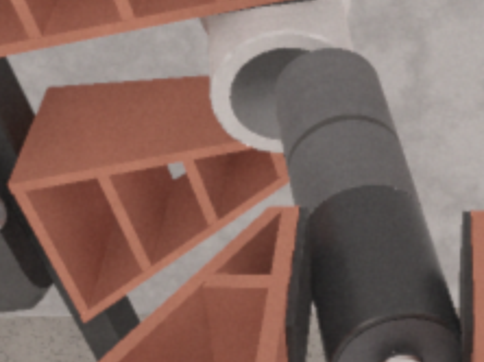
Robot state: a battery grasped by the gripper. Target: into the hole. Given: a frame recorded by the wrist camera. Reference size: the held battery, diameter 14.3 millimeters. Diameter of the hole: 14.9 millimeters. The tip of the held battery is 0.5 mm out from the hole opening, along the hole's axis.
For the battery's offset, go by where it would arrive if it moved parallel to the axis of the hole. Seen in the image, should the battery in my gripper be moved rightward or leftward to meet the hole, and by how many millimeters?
Leftward, 5 mm
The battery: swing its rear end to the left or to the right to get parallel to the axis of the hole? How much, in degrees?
3 degrees left
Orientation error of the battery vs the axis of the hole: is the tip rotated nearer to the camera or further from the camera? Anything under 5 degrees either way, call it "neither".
neither
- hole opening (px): [286, 95]
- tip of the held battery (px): [326, 92]
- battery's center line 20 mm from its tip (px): [351, 184]
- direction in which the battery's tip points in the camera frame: [-0.19, -0.59, 0.79]
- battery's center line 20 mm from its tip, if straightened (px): [343, 188]
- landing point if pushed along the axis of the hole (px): [326, 90]
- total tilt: 3 degrees
